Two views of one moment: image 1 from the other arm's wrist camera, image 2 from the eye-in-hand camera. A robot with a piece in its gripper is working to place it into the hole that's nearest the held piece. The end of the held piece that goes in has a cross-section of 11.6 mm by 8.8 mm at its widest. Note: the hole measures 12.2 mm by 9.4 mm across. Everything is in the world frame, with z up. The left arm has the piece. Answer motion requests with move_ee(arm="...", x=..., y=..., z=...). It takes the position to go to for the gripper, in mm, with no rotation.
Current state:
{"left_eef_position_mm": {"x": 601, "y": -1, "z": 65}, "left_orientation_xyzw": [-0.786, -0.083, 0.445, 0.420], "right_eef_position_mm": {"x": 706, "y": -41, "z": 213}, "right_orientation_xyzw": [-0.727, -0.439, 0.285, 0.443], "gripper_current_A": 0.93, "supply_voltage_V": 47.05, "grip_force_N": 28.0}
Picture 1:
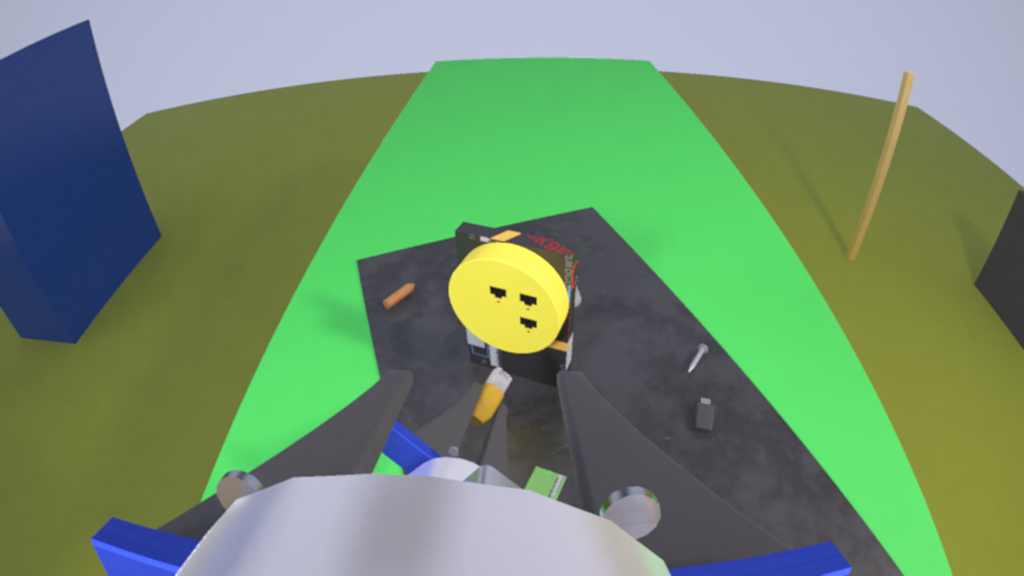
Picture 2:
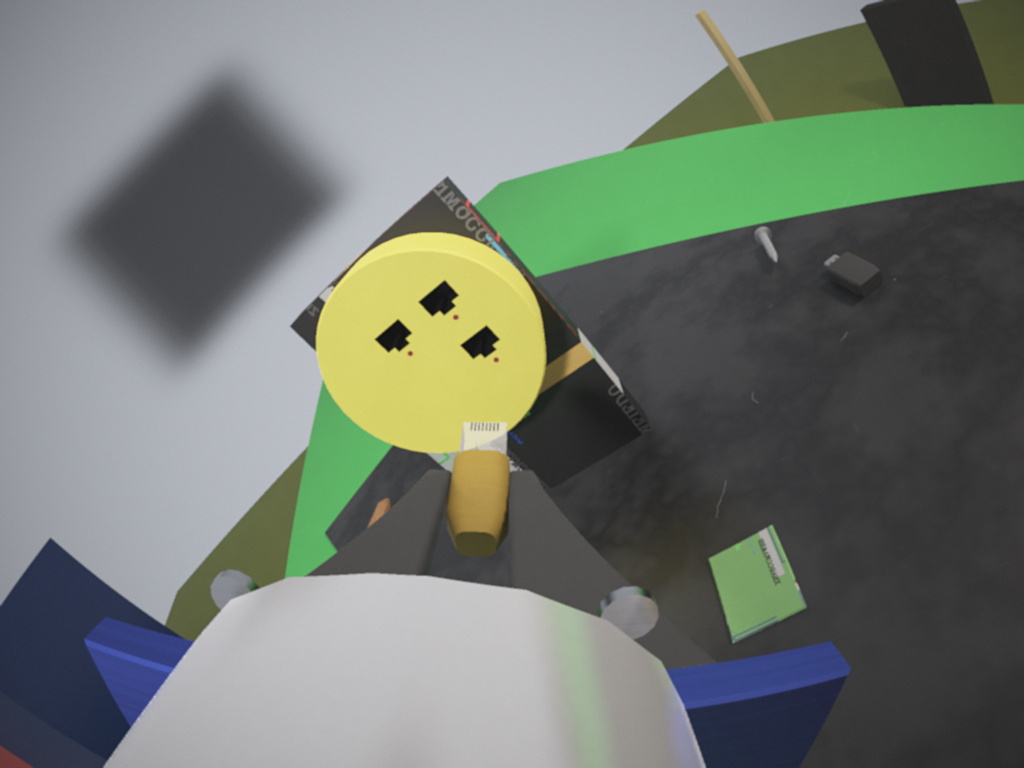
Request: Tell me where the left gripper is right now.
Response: {"x": 601, "y": -1, "z": 65}
